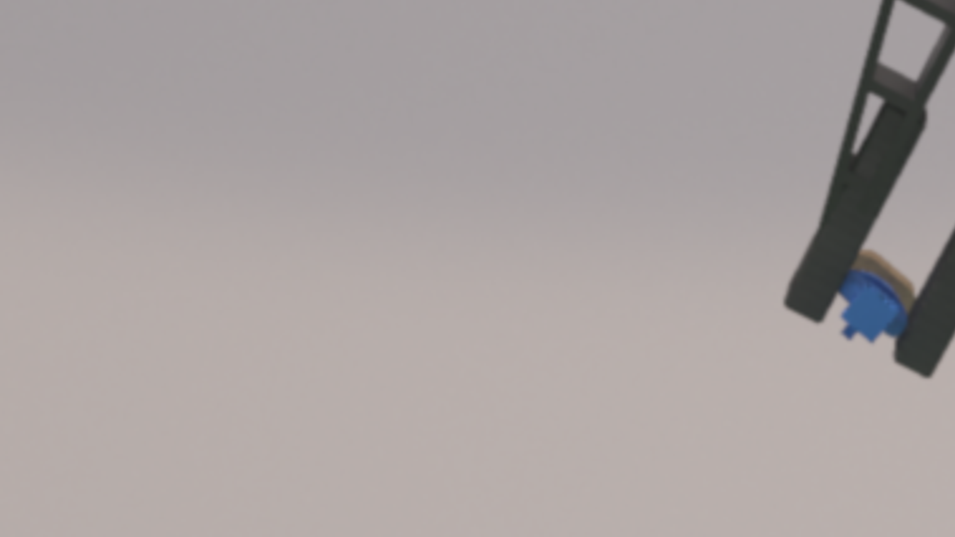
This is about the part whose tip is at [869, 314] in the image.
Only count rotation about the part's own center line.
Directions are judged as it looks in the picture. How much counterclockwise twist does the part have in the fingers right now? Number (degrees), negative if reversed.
-12.9
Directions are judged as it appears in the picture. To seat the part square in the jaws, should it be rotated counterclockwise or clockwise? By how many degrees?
Counterclockwise, 12.9 deg
